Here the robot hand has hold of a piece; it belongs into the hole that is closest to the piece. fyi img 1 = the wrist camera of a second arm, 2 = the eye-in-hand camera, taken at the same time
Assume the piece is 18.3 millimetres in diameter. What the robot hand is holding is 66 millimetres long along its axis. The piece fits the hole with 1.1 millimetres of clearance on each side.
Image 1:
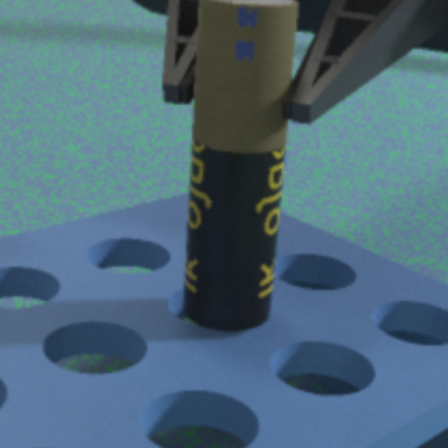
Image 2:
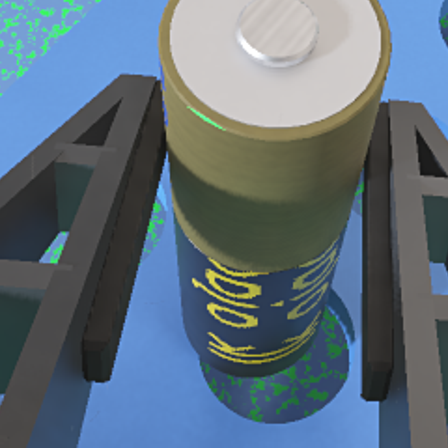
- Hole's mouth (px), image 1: (215, 305)
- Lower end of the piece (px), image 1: (226, 311)
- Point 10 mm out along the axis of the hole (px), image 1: (218, 263)
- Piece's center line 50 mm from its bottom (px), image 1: (243, 75)
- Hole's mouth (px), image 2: (277, 342)
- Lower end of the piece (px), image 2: (253, 308)
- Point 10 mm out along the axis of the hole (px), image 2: (281, 317)
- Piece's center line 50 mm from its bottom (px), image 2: (269, 126)
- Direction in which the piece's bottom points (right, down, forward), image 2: [-0.15, 0.55, 0.82]
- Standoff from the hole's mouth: 1.2 mm
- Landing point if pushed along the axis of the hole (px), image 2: (253, 311)
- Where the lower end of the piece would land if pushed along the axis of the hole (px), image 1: (225, 316)

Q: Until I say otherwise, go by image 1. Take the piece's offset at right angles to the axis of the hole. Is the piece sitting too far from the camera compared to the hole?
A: No

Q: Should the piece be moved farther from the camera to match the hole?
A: Yes

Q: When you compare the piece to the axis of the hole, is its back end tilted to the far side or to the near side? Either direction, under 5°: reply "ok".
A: ok

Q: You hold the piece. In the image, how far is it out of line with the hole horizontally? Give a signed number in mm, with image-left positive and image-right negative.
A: -2.4 mm

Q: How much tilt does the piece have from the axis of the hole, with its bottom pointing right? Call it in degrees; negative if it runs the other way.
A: 0
